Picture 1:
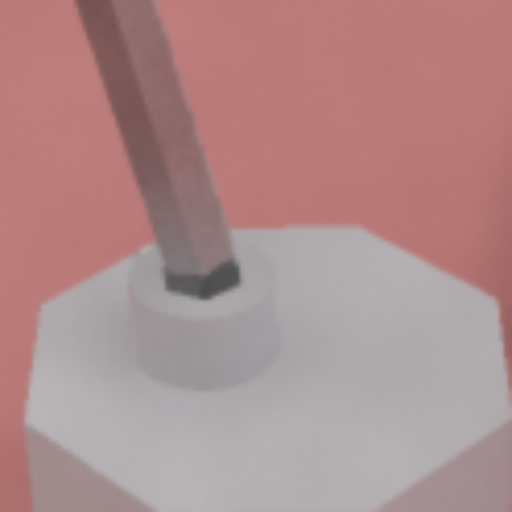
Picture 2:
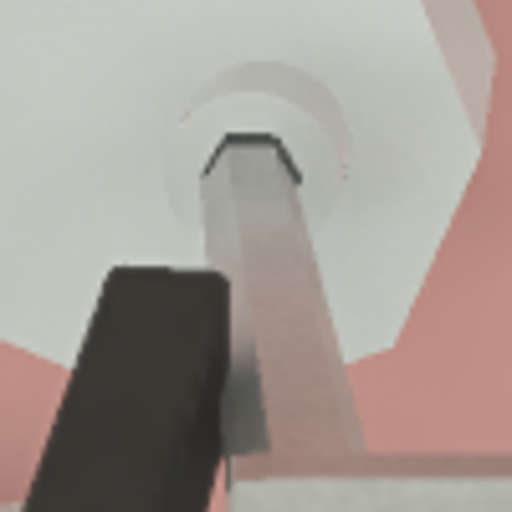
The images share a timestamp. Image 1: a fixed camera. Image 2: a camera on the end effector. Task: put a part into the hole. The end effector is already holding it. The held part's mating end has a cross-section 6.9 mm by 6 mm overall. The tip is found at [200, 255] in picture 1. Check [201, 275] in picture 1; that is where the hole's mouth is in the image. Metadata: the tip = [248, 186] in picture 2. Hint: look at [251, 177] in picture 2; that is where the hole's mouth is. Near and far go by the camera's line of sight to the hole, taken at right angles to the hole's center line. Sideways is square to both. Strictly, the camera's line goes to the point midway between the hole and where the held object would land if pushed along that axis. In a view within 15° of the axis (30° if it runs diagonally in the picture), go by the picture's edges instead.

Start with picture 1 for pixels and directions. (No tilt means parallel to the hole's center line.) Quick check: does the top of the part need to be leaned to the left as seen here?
No.
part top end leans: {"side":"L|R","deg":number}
{"side":"L","deg":13}
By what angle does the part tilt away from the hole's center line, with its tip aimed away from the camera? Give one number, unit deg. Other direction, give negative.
3
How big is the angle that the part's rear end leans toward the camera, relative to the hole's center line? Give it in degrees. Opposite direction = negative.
3
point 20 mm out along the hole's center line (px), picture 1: [191, 73]
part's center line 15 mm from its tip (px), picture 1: [154, 115]
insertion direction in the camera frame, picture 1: [0.07, 0.88, 0.47]
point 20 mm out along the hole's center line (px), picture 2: [208, 282]
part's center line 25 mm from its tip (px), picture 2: [263, 270]
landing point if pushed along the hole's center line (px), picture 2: [252, 177]
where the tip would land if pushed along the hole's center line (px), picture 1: [201, 275]
